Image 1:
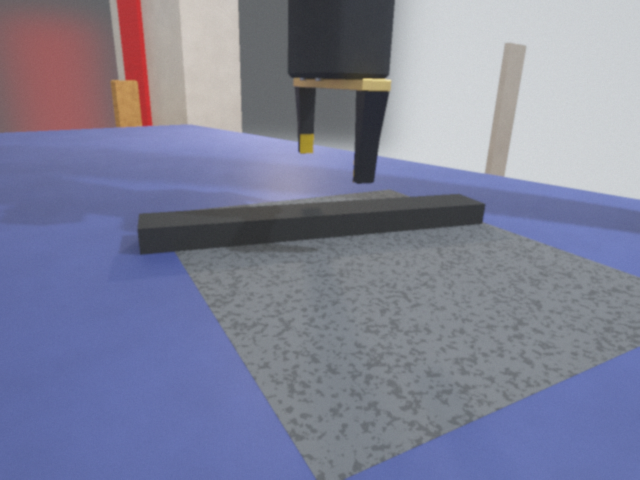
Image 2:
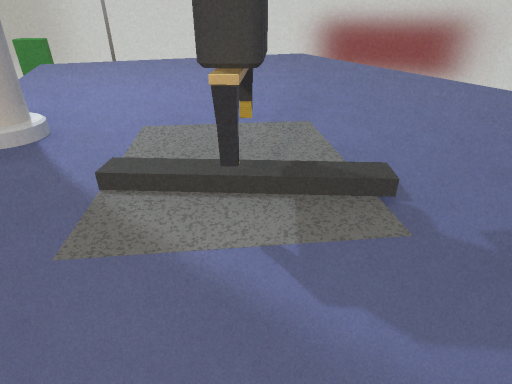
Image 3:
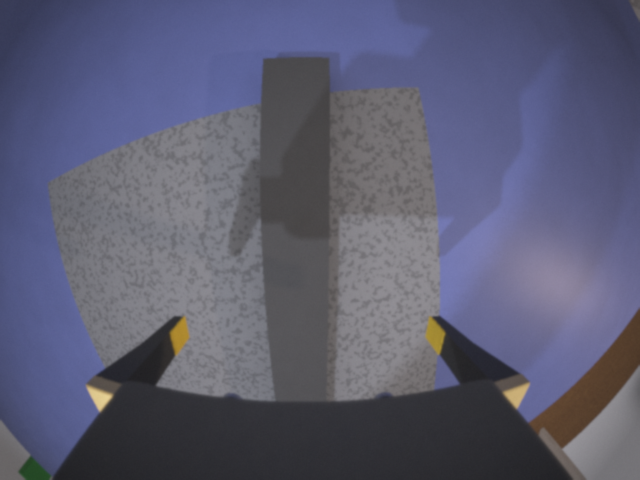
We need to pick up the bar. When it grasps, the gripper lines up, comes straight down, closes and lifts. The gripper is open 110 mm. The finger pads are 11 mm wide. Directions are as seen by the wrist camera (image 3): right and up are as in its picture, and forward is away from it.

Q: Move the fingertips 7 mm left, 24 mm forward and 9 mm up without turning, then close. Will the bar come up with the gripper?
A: No.

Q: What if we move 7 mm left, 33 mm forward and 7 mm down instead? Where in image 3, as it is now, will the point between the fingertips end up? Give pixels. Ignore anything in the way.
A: (297, 324)

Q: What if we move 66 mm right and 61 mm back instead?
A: (539, 383)
